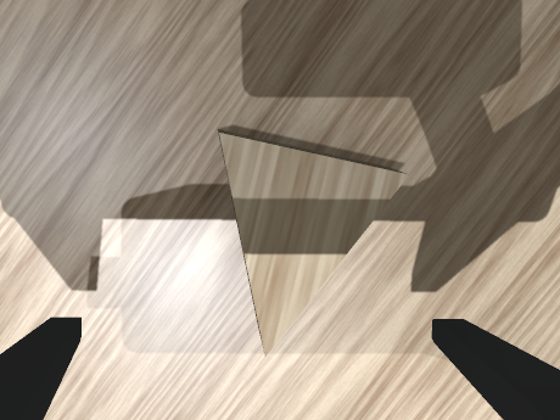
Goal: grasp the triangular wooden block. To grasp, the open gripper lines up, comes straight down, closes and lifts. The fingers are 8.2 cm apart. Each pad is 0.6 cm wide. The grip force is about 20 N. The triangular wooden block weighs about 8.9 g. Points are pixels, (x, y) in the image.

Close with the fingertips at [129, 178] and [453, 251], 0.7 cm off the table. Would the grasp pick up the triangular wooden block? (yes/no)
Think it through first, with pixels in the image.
Way in: clear.
The fingers overlap it by 0.6 cm from their tips.
Width at the pads: 3.2 cm
Once gripped, the pads press on it about 25° from head-on.
Weight: about 8.9 g
Center of mass: [292, 216], 0.0 cm horizontally from the middle of where it's gripped
The pads can hold that.
Answer: yes
